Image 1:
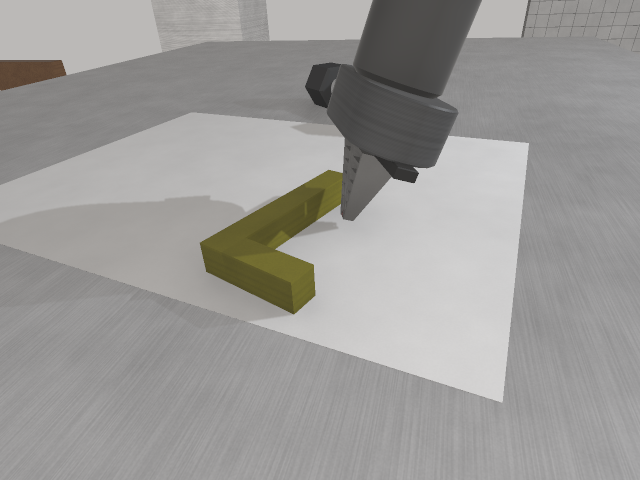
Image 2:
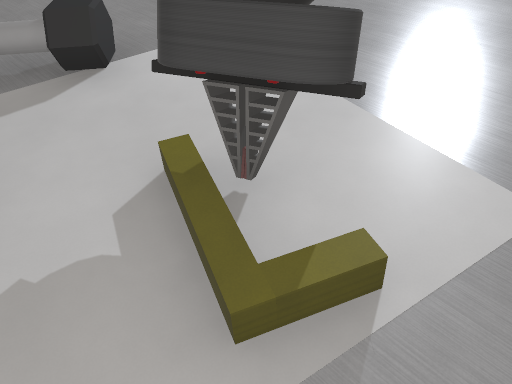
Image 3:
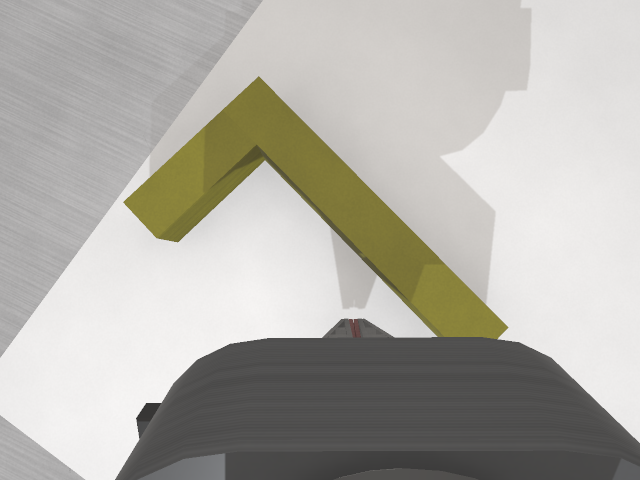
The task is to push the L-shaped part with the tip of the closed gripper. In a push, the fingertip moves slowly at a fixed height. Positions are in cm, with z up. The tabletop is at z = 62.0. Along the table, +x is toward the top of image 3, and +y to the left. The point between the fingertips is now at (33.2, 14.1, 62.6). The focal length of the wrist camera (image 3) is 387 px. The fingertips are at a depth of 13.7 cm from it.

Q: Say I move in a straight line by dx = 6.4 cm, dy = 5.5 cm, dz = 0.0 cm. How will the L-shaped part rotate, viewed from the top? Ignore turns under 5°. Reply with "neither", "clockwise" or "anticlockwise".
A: clockwise

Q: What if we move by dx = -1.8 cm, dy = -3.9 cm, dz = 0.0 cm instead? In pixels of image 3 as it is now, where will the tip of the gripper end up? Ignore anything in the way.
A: (466, 380)

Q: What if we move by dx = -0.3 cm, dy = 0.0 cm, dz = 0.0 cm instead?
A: (352, 335)
